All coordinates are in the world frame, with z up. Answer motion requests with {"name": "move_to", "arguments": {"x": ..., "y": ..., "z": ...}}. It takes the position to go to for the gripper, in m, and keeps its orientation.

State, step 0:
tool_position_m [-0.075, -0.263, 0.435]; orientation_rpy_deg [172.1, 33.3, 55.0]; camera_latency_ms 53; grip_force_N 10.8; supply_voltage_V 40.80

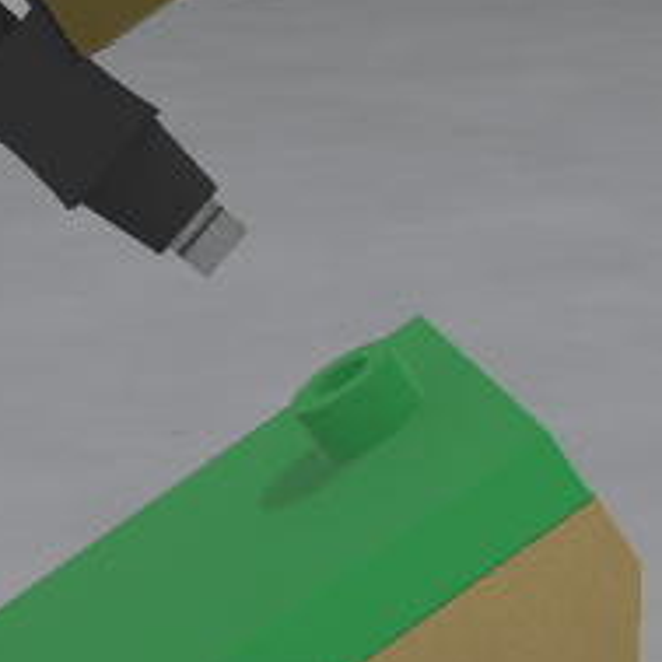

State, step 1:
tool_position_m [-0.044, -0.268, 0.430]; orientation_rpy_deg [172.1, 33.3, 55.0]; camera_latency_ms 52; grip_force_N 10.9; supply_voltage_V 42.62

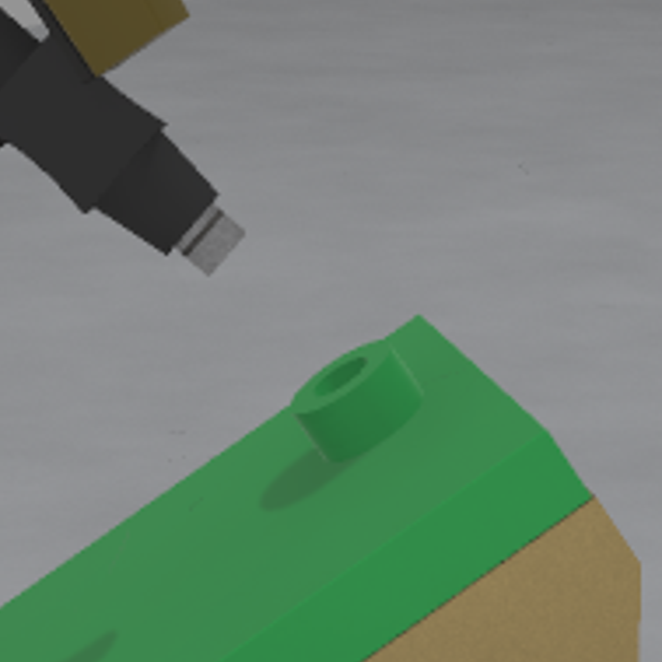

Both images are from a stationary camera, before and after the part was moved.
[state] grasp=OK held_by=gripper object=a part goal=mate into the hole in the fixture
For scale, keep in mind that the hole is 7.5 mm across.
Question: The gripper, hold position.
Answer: {"name": "move_to", "arguments": {"x": -0.044, "y": -0.268, "z": 0.430}}
